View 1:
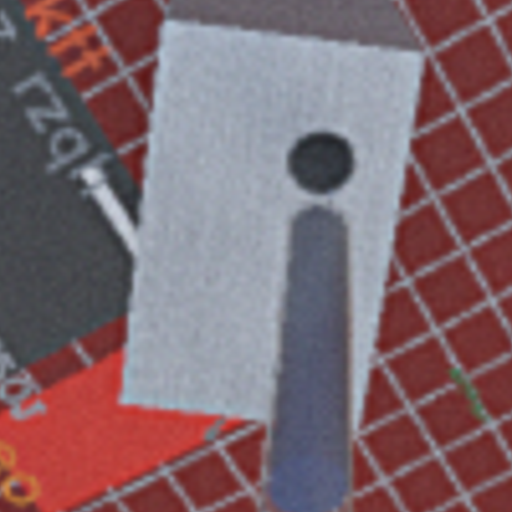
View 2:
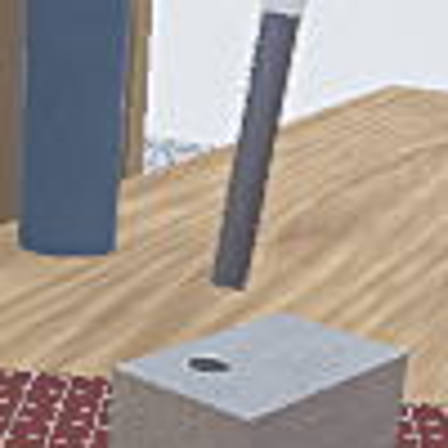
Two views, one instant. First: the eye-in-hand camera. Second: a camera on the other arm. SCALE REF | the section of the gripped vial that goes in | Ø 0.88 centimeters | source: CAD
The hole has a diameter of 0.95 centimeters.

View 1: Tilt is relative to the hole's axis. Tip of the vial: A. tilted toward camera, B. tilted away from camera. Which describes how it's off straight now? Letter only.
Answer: A
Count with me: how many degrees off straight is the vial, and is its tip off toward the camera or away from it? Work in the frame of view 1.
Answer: 4.7 degrees, toward the camera.
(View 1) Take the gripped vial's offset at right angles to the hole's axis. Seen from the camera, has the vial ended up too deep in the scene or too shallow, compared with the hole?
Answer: Too deep
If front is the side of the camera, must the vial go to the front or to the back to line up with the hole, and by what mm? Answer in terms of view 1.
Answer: To the front, 2.6 mm.
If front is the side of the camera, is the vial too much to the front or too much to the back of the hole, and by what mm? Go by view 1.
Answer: Too much to the back, 2.6 mm.
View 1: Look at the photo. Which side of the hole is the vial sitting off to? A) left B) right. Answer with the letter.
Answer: A
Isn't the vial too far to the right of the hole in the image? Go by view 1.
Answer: No
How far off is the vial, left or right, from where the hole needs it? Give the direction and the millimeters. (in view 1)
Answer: 1.9 mm left
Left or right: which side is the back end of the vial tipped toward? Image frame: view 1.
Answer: Left
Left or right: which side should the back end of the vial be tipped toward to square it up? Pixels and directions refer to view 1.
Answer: Right
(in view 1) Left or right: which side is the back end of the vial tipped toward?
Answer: Left
